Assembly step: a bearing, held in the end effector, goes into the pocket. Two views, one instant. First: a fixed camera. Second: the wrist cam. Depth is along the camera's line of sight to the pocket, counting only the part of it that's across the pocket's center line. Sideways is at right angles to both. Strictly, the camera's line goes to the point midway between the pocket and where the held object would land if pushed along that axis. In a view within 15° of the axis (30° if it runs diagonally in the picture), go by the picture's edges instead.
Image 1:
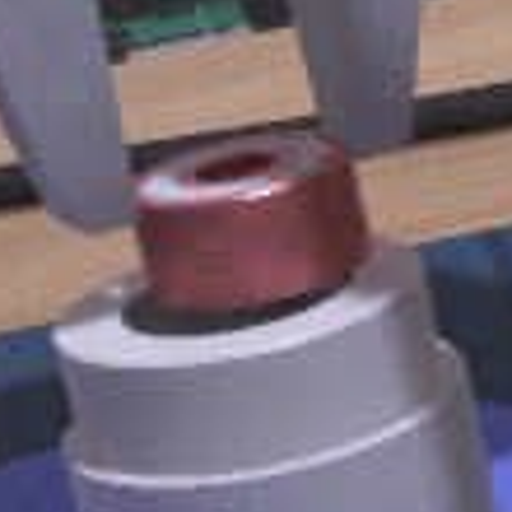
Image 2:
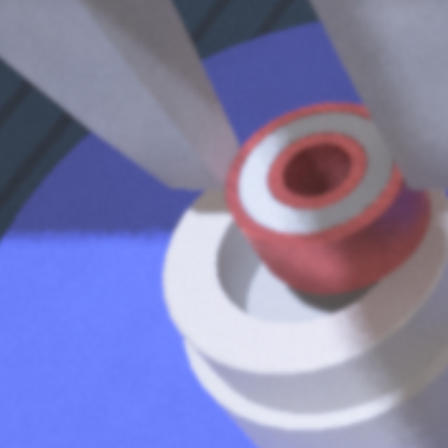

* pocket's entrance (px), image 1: (237, 293)
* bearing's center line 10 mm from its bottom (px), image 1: (236, 171)
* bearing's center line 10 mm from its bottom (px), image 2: (318, 171)
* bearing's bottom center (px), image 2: (344, 221)
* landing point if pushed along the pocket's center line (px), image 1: (264, 274)
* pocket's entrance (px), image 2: (308, 245)
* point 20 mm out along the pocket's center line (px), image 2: (248, 146)
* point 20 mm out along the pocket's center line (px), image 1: (186, 91)
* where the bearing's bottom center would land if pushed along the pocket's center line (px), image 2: (345, 223)
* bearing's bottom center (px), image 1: (262, 269)
